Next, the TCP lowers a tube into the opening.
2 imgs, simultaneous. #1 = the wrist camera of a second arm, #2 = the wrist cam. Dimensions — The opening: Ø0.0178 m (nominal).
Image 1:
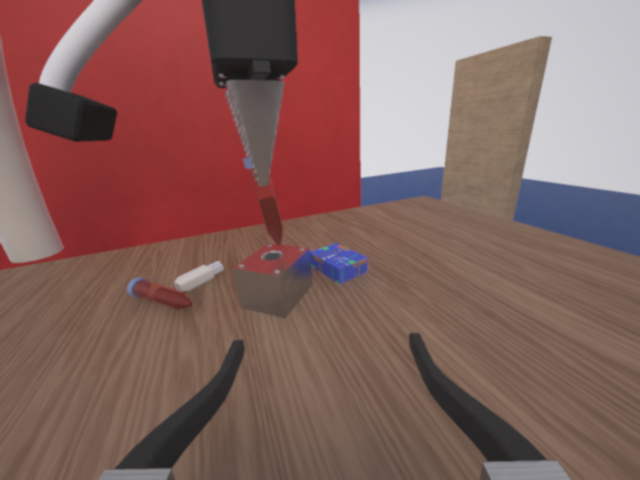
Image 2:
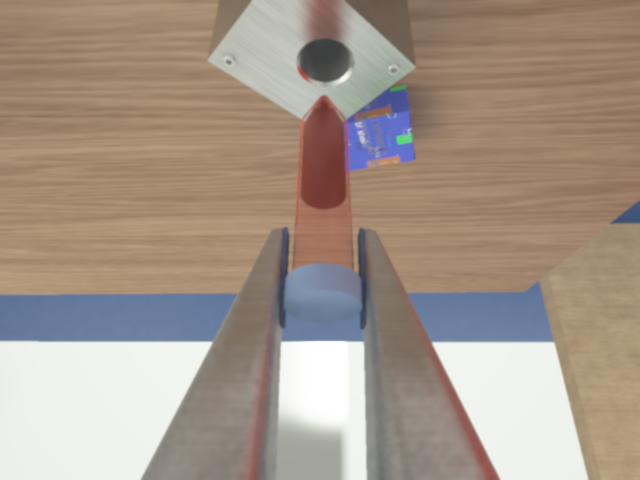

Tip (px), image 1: (279, 245)
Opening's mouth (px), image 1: (272, 255)
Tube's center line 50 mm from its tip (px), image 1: (264, 191)
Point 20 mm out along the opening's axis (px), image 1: (269, 235)
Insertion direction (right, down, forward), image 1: [0.06, 0.92, 0.38]
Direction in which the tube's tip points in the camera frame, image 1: [0.18, 0.89, 0.41]
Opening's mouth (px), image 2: (325, 63)
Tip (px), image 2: (324, 99)
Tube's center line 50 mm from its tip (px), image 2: (323, 212)
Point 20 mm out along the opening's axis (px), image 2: (324, 107)
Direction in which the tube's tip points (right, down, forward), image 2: [0.01, -0.83, 0.55]
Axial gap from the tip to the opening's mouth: 8.9 mm
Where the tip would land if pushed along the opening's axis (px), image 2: (324, 81)
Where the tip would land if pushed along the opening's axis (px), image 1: (280, 254)

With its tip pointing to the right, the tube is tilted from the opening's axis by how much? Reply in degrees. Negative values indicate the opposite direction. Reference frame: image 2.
0

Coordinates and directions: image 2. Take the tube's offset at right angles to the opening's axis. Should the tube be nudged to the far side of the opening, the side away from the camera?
No

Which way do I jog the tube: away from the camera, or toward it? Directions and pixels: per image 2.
toward

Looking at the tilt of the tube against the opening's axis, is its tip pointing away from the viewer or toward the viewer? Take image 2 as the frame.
Away

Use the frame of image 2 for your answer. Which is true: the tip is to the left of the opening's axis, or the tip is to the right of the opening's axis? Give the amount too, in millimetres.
Left, 0.3 mm

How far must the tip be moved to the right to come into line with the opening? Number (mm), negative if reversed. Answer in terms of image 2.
0.3
